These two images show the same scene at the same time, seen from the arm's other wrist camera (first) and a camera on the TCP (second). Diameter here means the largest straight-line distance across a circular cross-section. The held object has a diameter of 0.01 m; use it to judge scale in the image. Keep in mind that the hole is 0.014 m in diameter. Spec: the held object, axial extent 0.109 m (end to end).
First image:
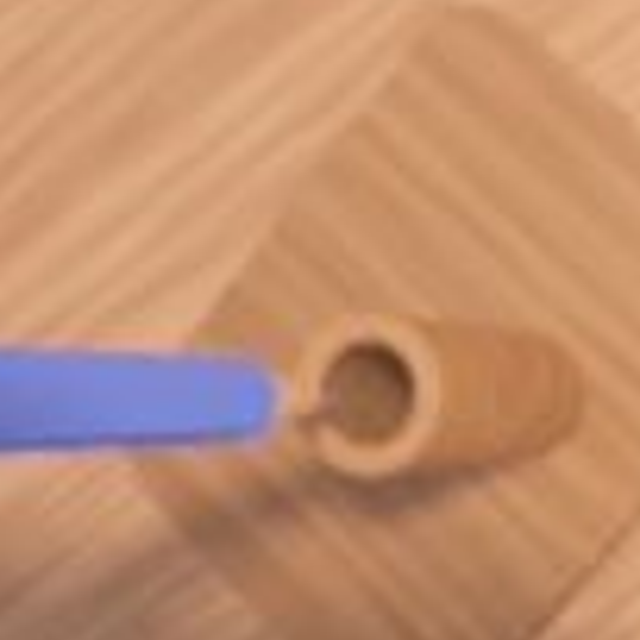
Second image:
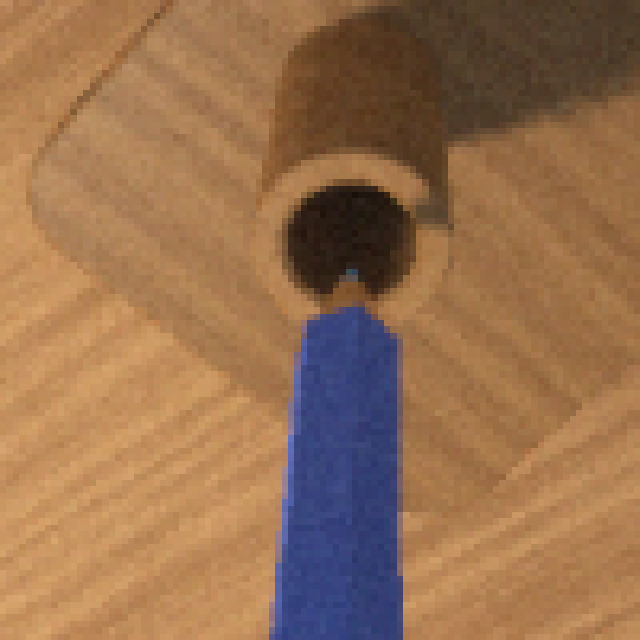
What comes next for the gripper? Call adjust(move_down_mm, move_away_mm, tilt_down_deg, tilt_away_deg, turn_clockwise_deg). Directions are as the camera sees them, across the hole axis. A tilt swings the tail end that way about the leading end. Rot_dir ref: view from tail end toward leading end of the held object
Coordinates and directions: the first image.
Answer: adjust(-0.8, 0.0, 0, 0, 0)
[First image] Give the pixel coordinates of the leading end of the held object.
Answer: [328, 399]
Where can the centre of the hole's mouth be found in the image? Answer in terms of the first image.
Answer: [364, 393]
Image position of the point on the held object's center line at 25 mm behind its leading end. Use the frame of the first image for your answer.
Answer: [220, 400]
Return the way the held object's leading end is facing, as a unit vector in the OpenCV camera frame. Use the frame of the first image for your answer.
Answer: [0.32, -0.01, 0.95]
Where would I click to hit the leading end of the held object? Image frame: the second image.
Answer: [350, 272]
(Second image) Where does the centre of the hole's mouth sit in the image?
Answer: [352, 245]
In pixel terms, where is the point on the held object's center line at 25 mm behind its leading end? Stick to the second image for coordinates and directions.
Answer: [346, 373]
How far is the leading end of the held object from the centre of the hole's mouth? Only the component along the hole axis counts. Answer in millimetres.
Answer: 9.7 mm
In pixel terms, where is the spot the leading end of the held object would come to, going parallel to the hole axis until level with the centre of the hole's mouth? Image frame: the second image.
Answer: [352, 239]
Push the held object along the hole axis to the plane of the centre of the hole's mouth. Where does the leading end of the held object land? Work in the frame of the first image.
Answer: [363, 399]
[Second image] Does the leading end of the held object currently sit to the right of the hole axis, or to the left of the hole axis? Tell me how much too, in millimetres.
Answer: 0.0 mm
